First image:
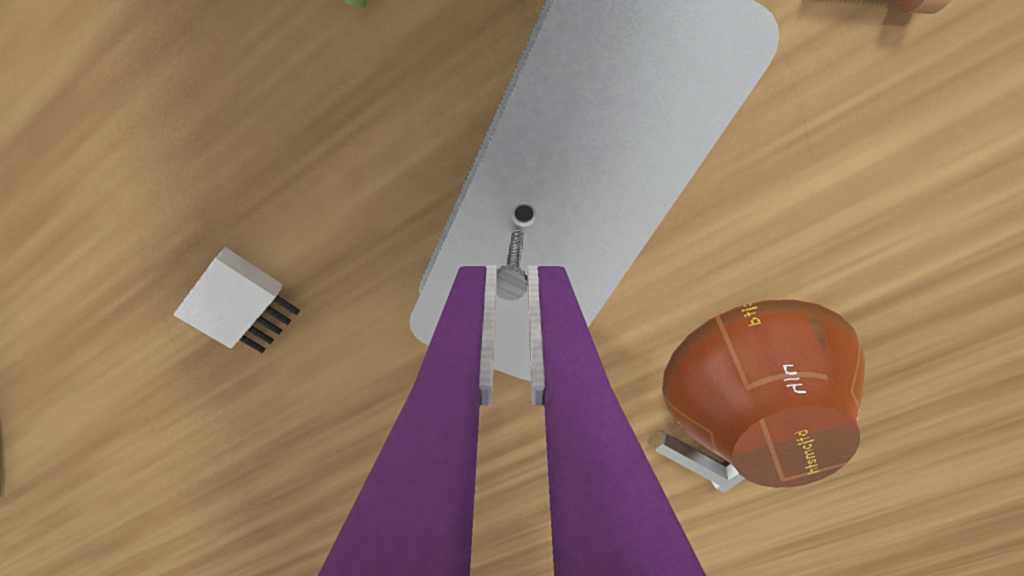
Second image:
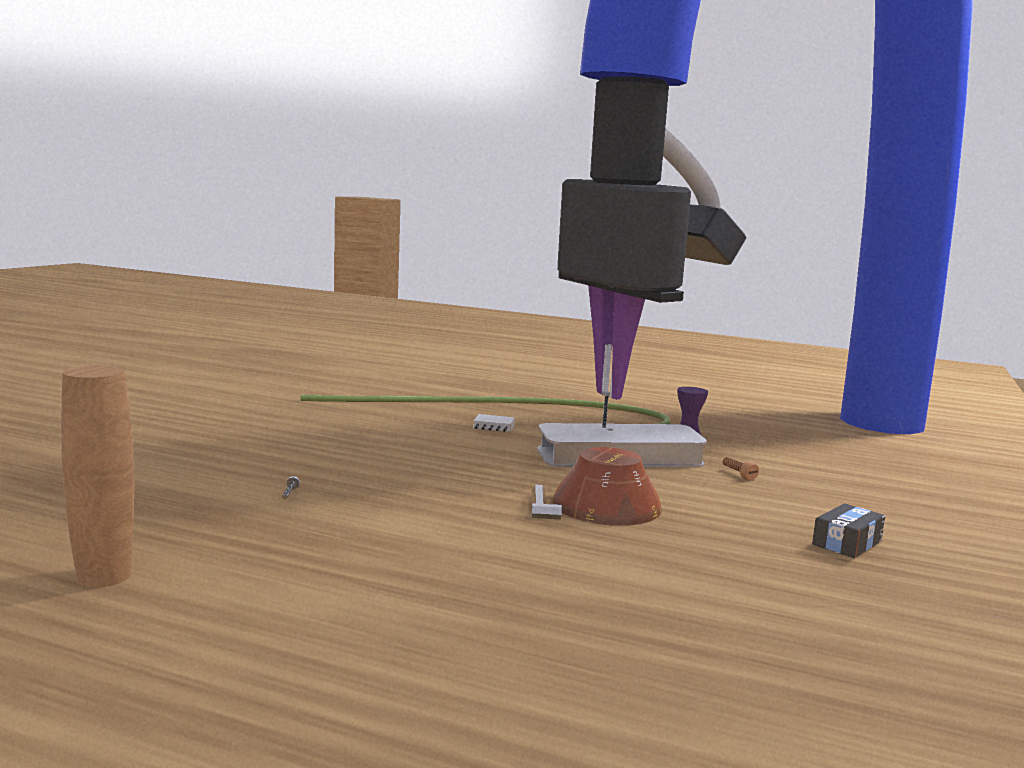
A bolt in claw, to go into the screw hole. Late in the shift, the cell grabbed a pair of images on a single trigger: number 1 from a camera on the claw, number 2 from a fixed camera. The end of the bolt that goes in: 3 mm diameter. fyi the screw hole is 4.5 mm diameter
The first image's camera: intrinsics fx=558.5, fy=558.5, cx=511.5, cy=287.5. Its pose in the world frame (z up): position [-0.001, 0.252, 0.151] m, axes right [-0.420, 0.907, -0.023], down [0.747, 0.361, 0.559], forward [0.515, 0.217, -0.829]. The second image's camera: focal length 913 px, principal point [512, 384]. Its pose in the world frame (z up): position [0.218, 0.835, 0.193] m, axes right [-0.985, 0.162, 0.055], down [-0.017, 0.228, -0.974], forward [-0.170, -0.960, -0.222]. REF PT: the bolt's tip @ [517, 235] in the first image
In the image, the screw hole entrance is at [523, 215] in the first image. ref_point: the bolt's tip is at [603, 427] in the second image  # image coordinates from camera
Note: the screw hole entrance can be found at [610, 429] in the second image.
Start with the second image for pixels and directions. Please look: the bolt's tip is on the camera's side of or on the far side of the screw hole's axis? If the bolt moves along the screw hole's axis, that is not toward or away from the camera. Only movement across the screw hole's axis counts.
Camera's side
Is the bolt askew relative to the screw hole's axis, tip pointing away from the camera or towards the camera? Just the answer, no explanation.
Towards
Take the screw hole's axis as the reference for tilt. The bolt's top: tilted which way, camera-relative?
Away from the camera.
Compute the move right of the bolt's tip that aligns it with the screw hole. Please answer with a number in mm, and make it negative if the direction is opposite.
4.2
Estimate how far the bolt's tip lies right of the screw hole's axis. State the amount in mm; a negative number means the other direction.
-4.2
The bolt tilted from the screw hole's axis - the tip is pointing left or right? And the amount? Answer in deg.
Left, 1 deg
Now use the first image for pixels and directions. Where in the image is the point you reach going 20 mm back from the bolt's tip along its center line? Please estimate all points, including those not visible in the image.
[510, 276]
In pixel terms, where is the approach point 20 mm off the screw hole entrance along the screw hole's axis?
[523, 260]
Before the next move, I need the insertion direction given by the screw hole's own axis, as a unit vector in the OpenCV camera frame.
[0.02, -0.56, 0.83]
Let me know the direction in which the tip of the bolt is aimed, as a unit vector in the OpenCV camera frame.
[0.08, -0.50, 0.86]
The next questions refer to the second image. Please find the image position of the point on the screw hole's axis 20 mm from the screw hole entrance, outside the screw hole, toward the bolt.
[612, 399]
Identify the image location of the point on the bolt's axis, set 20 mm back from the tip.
[606, 397]
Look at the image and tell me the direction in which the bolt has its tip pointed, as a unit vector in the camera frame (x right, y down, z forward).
[-0.07, 0.99, 0.14]
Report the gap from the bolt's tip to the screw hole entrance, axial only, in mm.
1.4 mm
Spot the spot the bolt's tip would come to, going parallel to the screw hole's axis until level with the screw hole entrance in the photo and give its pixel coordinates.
[603, 429]
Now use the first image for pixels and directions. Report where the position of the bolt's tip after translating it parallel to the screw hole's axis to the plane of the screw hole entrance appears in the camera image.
[518, 232]
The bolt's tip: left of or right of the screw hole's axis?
Left
